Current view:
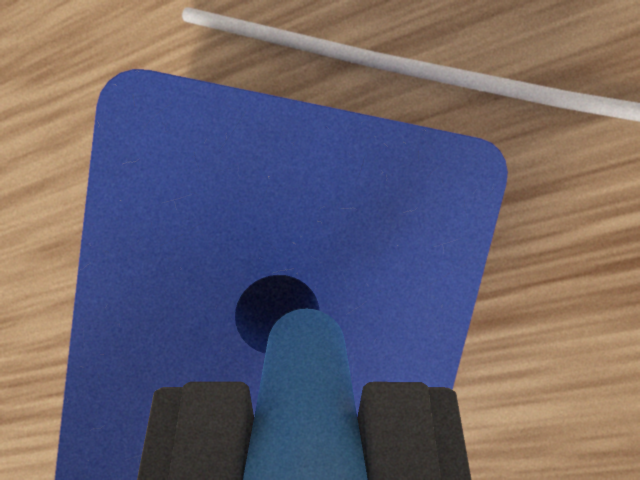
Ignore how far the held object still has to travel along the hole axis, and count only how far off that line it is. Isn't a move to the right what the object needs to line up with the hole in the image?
No
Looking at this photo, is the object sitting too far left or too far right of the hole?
It's sitting too far right.
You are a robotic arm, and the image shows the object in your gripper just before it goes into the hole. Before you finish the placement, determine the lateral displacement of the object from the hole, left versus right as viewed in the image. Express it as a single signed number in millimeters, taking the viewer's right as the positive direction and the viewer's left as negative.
+4.2 mm
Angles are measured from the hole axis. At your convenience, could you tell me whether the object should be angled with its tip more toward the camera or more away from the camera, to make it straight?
Toward
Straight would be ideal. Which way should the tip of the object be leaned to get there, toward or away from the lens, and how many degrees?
Toward the lens, 2°
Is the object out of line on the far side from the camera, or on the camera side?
On the far side from the camera, 4.2 mm.
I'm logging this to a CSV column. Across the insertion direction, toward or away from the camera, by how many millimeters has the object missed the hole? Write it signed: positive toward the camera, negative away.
-4.2
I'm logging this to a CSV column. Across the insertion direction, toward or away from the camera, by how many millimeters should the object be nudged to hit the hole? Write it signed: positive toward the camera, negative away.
4.2
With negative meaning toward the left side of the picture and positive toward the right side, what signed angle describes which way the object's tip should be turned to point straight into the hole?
-7°
